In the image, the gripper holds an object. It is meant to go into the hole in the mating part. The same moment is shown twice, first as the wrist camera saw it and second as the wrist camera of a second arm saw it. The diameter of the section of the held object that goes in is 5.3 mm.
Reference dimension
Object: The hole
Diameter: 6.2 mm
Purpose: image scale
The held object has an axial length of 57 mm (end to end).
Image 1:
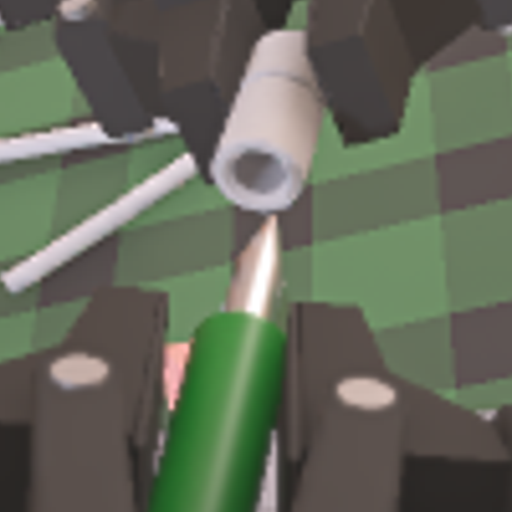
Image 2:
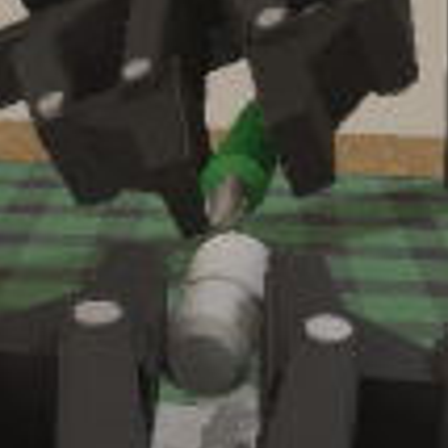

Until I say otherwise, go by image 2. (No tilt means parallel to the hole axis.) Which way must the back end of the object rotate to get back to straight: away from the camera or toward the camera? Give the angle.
Toward the camera, 4°

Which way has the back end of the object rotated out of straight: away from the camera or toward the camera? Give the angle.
Away from the camera, 4°

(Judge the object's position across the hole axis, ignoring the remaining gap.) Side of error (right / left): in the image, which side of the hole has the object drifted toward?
Left

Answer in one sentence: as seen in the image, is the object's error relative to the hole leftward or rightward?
Its error is leftward.
